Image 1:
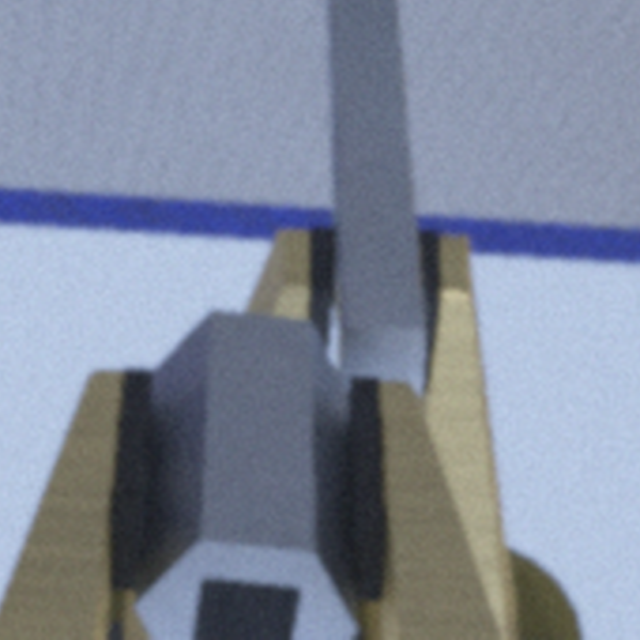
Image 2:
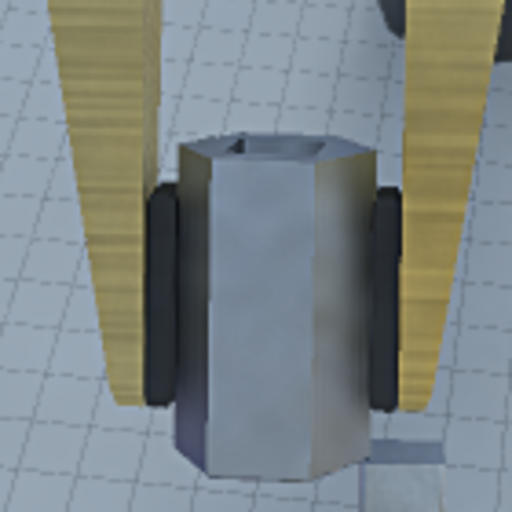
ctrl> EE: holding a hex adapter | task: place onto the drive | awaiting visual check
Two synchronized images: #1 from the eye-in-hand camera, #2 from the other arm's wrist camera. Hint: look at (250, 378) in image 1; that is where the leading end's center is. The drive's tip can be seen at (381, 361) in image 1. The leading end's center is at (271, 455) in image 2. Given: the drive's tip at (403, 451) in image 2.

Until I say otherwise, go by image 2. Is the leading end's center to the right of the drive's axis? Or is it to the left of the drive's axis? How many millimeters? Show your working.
Leading end at (271, 455), drive at (403, 451)
Gap along the axis ≈ 0.1 mm
Pushed straight on, it lands at (271, 457)
Its miss has a component of 131.5 px left
Scale that way ≈ 13.3 px/mm
Offset = 131.5 / 13.3 = 9.9 mm
Answer: Left, 9.9 mm
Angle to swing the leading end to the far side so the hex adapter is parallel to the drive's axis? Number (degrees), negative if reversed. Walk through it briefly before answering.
If it were straight, the hex adapter would be seen about 73° from end-on
It's seen about 73° from end-on
Its rear end leans 73 - 73 = 0°
Answer: 0
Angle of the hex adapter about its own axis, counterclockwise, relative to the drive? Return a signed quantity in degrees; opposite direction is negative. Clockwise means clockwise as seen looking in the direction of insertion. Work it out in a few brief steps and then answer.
Across its leading end, its midline runs from (179, 451) to (364, 459)
Matched to the drive, that would run from (177, 454) to (365, 457)
So it's rolled about 5° clockwise
Answer: -5
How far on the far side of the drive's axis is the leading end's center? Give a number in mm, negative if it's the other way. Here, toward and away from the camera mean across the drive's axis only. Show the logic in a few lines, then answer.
Image 2: leading end at (271, 455), drive at (403, 451)
Image 1: leading end at (250, 378), drive at (381, 361)
Let g be the gap along the axis, d the offset away from image 2's camera, and s the offset to the right in image 2
s ≈ -9.9 mm
In image 2 it looks -0.5 mm out along the axis: 0.96 g + 0.29 d + 0.01 s = -0.5
In image 1 it looks 0.9 mm out along the axis: 0.66 g - 0.75 d + 0.06 s = 0.9
Solving: g = 0.1 mm, d = -1.9 mm
Answer: -1.9
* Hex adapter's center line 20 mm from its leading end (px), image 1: (246, 581)
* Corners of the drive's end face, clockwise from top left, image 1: (341, 326), (426, 329), (421, 395), (337, 392)
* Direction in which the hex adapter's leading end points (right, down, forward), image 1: [0.03, -0.43, 0.90]
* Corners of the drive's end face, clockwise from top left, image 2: (361, 439), (444, 440), (446, 465), (360, 463)
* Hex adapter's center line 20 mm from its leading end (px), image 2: (275, 190)
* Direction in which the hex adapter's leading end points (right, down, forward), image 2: [-0.02, 1.00, 0.05]
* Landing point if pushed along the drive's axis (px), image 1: (250, 377)
